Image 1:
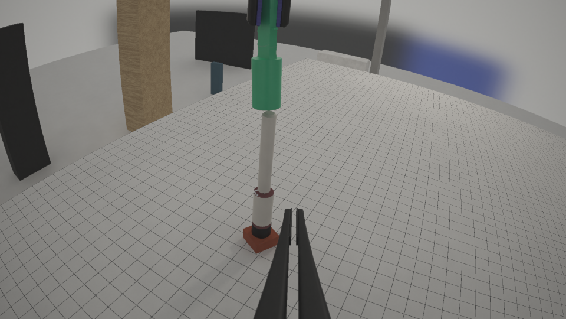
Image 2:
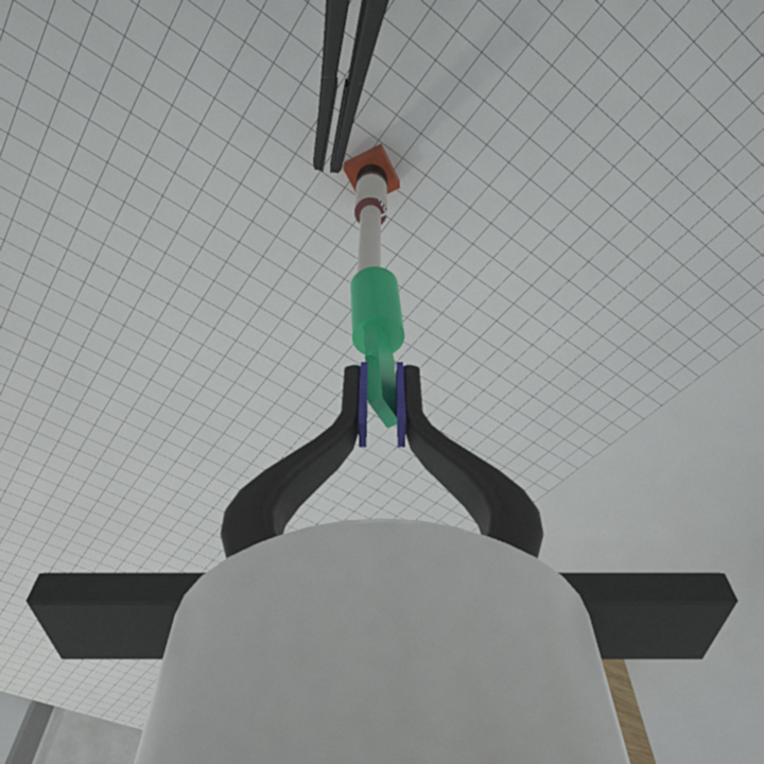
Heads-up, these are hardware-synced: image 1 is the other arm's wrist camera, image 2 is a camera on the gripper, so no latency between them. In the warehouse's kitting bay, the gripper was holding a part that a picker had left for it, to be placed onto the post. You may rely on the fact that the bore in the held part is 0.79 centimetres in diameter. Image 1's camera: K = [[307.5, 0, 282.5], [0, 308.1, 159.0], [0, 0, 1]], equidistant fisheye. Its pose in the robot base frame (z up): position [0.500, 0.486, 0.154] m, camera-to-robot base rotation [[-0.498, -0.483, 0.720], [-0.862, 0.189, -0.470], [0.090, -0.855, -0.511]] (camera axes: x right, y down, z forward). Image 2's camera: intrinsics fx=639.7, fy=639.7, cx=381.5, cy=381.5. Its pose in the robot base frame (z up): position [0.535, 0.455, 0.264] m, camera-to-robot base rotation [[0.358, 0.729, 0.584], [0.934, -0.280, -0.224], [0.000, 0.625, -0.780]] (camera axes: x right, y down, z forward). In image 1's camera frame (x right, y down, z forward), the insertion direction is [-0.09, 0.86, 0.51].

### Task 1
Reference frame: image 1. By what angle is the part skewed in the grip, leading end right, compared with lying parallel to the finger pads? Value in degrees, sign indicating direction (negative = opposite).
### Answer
3
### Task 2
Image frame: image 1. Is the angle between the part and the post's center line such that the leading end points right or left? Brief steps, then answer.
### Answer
Leading end at [266, 106]
30 mm back along its center line: [266, 44]
If it were straight, that would be at [271, 45]
The difference has a component of 4.4 px left
At about 2.2 px/mm, that's 4.4 / 2.2 = 2.0 mm
Its rear end leans asin(2.0 / 30) = 4° that way, so its leading end points right
So: Right
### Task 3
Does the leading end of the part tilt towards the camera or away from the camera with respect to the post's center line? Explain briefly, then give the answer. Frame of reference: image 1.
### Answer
If it were straight, the part would be seen about 69° from end-on
It's seen about 73° from end-on
Its rear end leans 73 - 69 = 4° away from the camera, so its leading end points towards the camera
So: Towards
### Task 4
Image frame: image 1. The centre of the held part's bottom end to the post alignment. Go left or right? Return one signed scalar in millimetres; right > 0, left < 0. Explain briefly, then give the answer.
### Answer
Leading end at [266, 106], post at [269, 112]
Gap along the axis ≈ 3.3 mm
Pushed straight on, it lands at [266, 112]
Its miss has a component of 3.5 px left
Scale that way ≈ 2.04 px/mm
Offset = 3.5 / 2.04 = 1.7 mm
So: 1.7
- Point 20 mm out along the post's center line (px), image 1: [272, 73]
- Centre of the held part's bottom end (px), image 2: [374, 286]
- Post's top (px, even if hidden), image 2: [368, 280]
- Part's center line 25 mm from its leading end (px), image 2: [378, 340]
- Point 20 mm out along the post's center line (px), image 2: [367, 317]
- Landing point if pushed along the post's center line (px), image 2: [374, 280]
